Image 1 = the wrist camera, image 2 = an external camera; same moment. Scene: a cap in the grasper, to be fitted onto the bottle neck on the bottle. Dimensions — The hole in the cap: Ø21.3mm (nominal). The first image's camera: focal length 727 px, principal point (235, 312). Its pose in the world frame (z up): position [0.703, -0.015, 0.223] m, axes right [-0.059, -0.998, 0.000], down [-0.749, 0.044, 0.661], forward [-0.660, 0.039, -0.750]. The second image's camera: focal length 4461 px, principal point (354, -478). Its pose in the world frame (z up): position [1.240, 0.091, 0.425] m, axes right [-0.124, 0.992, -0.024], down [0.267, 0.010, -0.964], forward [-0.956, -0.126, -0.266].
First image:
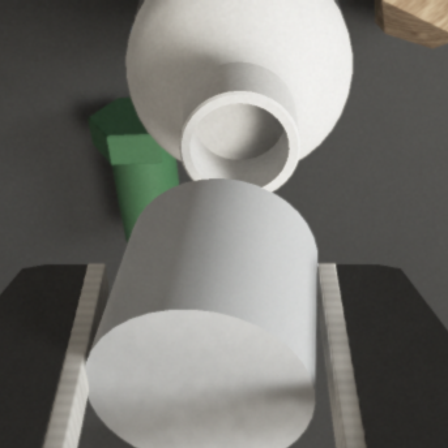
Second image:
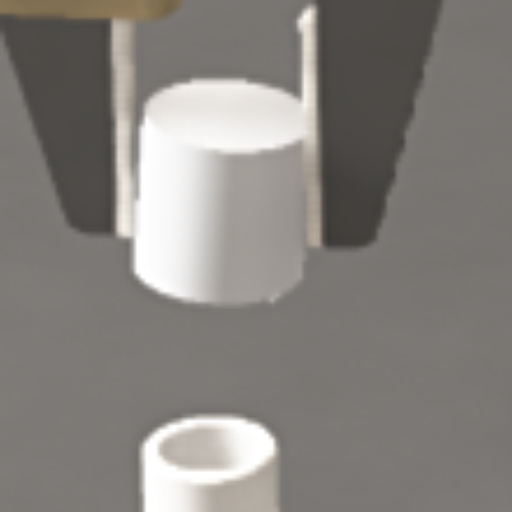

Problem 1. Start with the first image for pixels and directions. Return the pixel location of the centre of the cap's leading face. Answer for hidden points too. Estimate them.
(223, 258)
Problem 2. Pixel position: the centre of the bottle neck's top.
(239, 149)
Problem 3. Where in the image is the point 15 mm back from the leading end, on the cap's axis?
(209, 336)
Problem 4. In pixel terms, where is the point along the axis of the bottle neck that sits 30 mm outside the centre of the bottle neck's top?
(240, 262)
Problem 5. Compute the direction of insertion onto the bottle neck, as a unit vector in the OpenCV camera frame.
[0.00, -0.66, 0.75]
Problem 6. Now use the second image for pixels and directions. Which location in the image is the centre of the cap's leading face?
(218, 268)
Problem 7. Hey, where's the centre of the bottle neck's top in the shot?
(209, 447)
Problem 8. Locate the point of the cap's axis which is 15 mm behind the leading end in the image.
(225, 174)
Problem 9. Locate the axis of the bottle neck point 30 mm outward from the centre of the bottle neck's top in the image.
(203, 262)
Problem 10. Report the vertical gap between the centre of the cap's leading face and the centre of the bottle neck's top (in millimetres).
29.2
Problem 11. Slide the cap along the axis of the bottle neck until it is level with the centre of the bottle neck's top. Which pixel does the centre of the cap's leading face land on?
(225, 448)
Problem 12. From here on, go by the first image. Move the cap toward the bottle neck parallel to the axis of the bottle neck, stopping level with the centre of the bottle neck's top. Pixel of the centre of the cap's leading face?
(225, 150)
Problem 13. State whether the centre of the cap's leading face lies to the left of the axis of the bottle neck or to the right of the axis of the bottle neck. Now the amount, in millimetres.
2.3 mm left
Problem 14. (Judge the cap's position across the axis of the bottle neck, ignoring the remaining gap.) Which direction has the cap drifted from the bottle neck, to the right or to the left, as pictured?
It has drifted to the left.
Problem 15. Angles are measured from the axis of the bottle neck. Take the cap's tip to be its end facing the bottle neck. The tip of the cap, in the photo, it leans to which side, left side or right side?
right
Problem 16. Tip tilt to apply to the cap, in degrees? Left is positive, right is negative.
+6°
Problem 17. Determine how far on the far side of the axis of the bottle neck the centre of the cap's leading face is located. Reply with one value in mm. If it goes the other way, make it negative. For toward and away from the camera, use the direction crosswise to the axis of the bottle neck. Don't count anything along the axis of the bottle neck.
0.1
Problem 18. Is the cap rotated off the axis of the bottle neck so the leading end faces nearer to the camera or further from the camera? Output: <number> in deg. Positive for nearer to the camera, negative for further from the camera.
0
